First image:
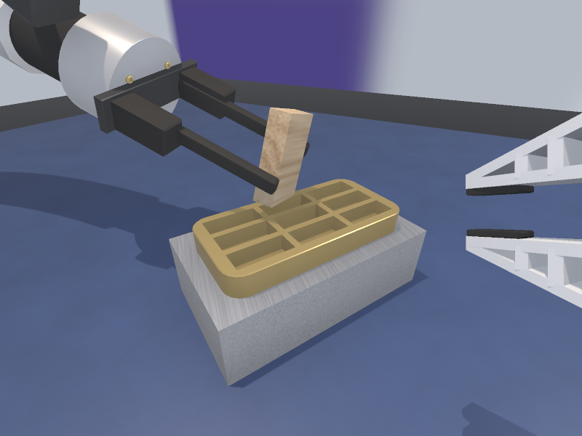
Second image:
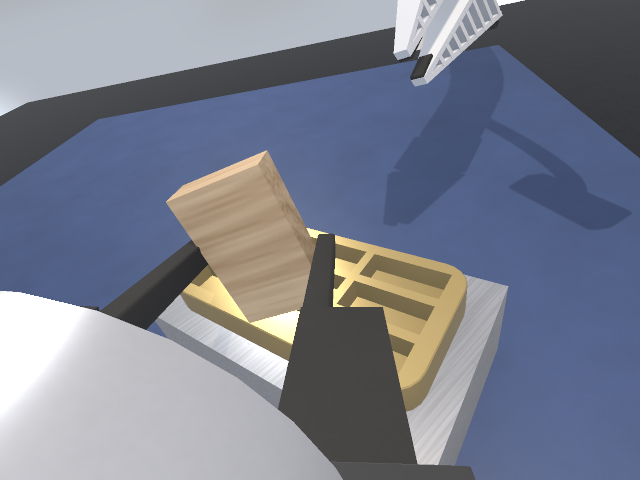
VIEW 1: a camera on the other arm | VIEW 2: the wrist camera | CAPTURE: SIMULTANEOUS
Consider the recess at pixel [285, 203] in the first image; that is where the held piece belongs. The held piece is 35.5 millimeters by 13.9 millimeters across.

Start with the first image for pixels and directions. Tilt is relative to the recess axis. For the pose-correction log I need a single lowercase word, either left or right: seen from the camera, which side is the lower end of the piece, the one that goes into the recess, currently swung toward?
left

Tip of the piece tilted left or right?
Left

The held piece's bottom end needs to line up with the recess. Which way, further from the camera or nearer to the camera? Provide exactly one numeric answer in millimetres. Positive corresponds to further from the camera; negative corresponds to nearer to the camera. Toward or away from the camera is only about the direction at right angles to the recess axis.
4.7

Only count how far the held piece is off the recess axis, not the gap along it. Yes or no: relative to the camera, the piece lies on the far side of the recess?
No

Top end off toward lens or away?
away

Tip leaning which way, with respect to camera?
Toward the camera.

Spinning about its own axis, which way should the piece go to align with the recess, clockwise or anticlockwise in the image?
It should go clockwise.

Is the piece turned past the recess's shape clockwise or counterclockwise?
counterclockwise

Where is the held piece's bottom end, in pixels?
(274, 198)

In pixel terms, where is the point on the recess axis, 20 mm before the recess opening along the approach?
(285, 178)

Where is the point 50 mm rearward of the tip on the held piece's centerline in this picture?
(290, 124)

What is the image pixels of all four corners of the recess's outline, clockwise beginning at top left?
(258, 206), (300, 193), (312, 201), (268, 215)

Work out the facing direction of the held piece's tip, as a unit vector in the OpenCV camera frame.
[-0.22, 0.89, 0.39]

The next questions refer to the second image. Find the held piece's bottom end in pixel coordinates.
(291, 301)

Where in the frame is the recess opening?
(279, 306)

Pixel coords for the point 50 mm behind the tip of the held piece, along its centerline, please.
(228, 196)

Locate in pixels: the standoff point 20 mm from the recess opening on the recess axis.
(266, 273)

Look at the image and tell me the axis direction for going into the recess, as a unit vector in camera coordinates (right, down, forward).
[0.20, 0.76, 0.62]

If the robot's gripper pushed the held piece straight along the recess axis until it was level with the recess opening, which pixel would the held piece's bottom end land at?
(295, 312)

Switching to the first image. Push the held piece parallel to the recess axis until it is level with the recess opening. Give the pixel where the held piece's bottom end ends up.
(274, 207)

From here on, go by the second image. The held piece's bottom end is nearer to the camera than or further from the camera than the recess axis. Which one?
Nearer

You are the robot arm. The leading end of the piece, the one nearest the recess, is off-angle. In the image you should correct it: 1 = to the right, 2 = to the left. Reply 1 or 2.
2
